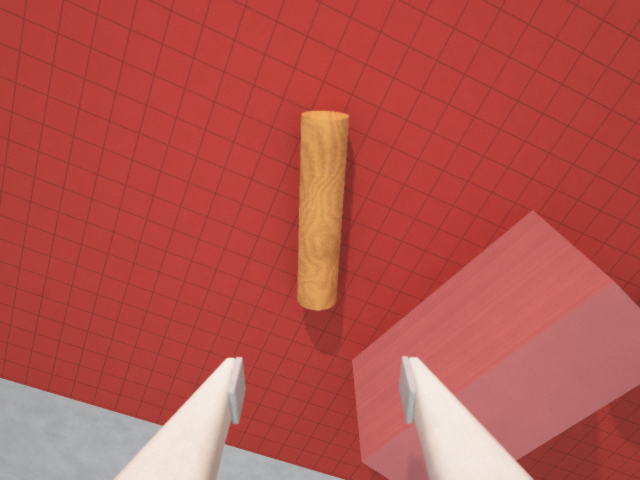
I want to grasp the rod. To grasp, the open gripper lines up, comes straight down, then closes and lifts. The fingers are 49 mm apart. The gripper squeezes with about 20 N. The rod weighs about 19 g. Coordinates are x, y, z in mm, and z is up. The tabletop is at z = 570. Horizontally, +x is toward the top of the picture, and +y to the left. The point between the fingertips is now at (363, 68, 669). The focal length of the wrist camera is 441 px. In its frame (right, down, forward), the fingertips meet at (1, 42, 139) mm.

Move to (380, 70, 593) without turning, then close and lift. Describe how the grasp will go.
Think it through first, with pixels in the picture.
Open fingertips: (262, 226) and (370, 225)
Their height above the table: 23 mm
Way in: clear.
Between the pads: nothing. They close 2 mm short of it.
Answer: The fingers miss it, and close on air.

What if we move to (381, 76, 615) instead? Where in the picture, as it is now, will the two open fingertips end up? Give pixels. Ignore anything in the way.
(242, 246) and (363, 246)

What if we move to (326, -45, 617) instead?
(515, 354) and (623, 354)

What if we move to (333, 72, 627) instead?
(255, 358) and (369, 358)

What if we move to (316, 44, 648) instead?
(321, 426) and (442, 426)

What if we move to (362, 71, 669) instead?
(235, 375) and (390, 375)

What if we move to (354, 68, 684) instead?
(239, 432) and (405, 432)

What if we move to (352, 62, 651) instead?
(270, 362) and (405, 361)

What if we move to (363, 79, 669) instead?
(210, 372) and (366, 372)
